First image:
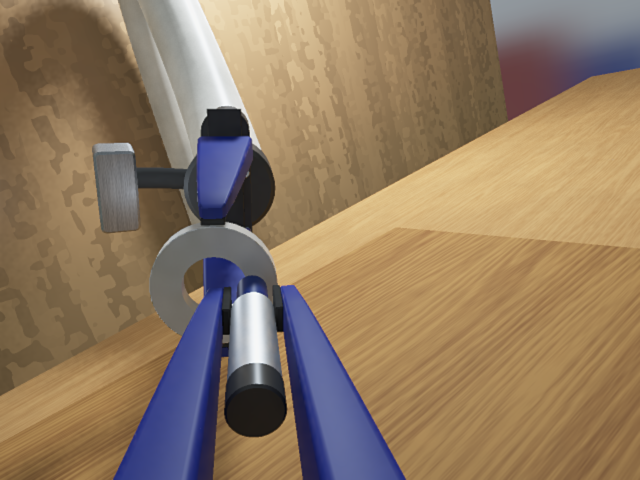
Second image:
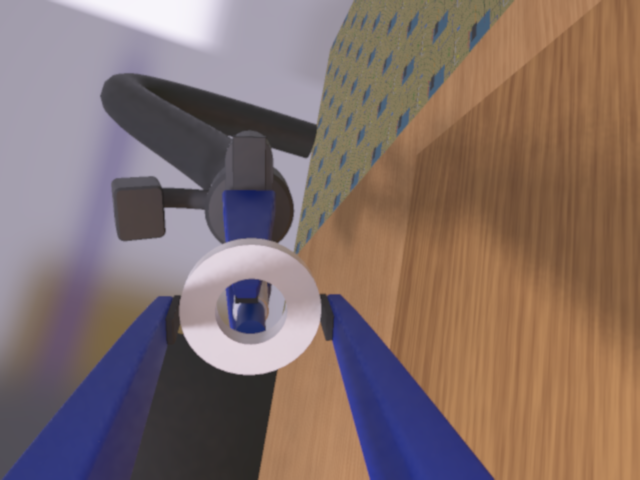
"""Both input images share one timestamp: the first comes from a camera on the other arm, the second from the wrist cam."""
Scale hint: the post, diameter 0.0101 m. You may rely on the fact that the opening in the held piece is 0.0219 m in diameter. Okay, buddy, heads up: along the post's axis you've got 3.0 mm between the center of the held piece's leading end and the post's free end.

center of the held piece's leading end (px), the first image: (214, 287)
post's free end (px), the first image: (252, 289)
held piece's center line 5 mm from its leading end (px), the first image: (215, 282)
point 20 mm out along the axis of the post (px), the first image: (251, 268)
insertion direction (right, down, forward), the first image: [0.13, 0.30, -0.95]
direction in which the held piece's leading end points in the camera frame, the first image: [0.13, 0.29, -0.95]
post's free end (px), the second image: (250, 334)
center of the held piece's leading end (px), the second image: (251, 302)
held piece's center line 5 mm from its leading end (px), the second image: (251, 309)
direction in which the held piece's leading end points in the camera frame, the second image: [-0.12, -0.28, 0.95]
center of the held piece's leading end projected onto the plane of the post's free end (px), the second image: (251, 299)
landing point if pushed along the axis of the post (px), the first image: (214, 291)
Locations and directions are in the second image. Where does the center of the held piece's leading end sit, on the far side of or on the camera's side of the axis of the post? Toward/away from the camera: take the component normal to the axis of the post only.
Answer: camera's side
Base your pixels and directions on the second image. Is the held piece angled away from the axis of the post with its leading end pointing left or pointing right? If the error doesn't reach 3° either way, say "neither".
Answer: neither
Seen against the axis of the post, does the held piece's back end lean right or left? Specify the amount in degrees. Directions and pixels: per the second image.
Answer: 0°
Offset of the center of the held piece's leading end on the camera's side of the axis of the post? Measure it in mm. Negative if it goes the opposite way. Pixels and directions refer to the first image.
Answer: -1.3
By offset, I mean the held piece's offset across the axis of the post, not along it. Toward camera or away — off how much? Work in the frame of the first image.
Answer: 1.3 mm away from the camera.
